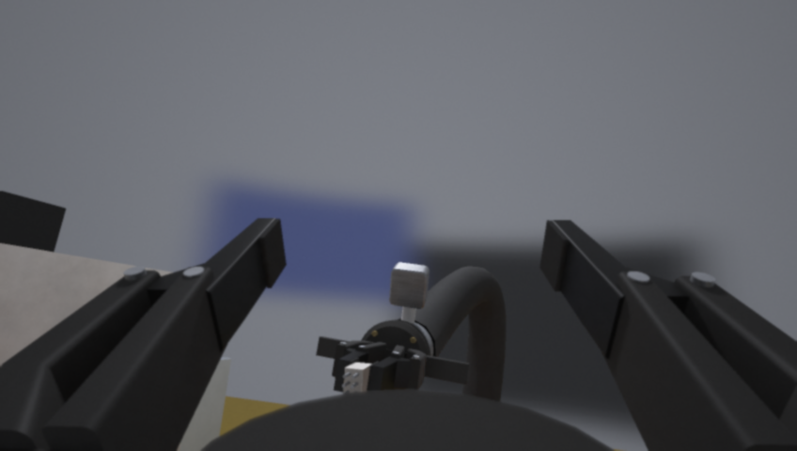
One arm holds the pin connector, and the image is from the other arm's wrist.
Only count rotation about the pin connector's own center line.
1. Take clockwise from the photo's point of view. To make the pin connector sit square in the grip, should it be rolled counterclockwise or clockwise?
Clockwise

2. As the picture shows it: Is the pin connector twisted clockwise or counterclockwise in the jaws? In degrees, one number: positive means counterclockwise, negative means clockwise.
5

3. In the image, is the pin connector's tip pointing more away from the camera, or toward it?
Toward

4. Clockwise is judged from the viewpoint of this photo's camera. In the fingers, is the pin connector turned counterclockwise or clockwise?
Counterclockwise
